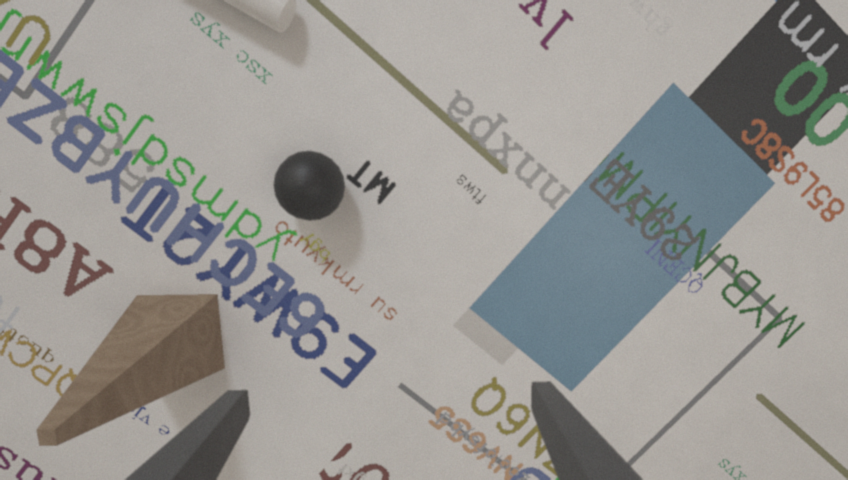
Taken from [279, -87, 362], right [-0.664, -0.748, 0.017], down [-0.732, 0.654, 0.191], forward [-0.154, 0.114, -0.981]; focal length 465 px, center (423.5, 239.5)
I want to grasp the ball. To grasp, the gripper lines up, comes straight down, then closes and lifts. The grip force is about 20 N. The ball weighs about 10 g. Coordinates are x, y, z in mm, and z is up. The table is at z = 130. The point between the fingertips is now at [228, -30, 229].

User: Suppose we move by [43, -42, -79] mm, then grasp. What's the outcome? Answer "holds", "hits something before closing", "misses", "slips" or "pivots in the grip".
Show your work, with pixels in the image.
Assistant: Open fingertips: [307, 187] and [500, 182]
Their height above the table: 19 mm
Way in: a finger hits the ball at [299, 185].
Answer: hits something before closing

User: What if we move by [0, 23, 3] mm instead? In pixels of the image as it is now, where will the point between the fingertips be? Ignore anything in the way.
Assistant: [334, 450]

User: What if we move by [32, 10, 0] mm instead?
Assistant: [295, 349]

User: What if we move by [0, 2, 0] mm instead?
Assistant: [384, 403]

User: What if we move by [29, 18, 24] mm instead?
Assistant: [257, 413]

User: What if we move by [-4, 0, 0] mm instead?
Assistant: [400, 407]

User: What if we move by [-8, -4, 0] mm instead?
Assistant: [417, 406]

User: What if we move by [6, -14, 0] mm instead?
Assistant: [410, 357]

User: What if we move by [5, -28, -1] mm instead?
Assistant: [448, 327]
